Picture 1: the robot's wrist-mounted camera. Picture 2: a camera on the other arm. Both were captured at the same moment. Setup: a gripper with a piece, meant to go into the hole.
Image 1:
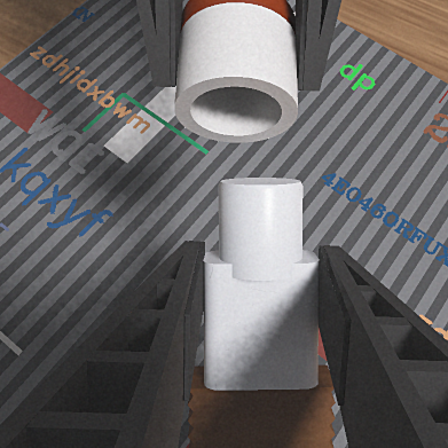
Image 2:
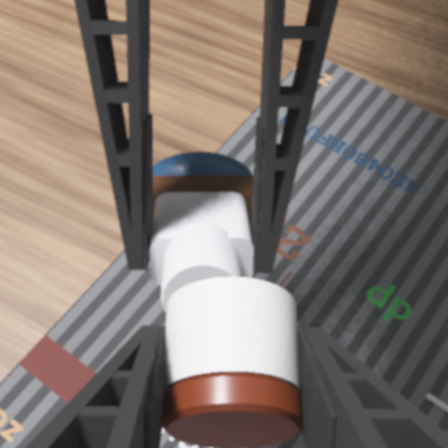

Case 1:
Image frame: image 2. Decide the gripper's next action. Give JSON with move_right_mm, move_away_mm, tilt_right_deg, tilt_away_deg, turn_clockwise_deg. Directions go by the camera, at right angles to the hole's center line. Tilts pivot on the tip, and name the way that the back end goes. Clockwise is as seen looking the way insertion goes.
{"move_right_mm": 6.0, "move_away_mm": -13.8, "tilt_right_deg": 2, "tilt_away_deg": -31, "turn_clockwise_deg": 0}
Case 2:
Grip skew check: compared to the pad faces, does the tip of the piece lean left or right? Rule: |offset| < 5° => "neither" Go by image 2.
neither
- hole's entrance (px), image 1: (236, 112)
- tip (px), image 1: (260, 181)
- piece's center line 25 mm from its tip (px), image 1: (260, 290)
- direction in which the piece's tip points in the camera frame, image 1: [0.00, -1.00, -0.08]
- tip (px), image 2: (202, 299)
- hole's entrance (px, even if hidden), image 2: (231, 308)
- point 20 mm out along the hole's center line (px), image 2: (230, 225)
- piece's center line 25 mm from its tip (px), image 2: (201, 247)
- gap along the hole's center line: 9 mm
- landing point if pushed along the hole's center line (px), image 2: (202, 336)
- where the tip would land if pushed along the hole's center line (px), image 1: (260, 145)
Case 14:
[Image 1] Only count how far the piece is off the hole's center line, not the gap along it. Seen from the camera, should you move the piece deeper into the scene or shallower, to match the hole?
Shallower
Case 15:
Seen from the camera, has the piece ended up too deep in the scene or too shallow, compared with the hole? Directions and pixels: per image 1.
Too deep
